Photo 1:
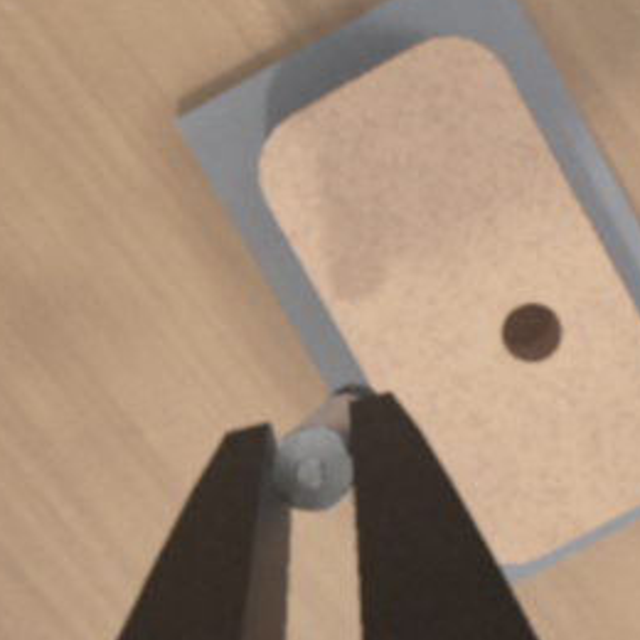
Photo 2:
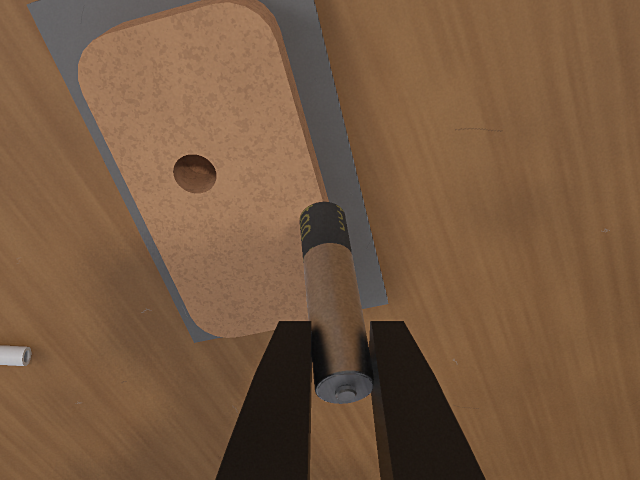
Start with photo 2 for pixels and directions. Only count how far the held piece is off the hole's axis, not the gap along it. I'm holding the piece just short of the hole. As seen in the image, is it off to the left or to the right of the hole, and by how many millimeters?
To the right, 32.3 mm

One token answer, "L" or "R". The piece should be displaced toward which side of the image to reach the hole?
L

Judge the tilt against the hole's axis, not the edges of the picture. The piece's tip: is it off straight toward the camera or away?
Toward, by 11°.

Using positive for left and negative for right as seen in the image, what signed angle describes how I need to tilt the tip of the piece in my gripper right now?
-8°

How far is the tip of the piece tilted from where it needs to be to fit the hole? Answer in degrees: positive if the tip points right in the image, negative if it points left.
-8°

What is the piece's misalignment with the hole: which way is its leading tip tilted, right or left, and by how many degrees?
Left, 8 degrees
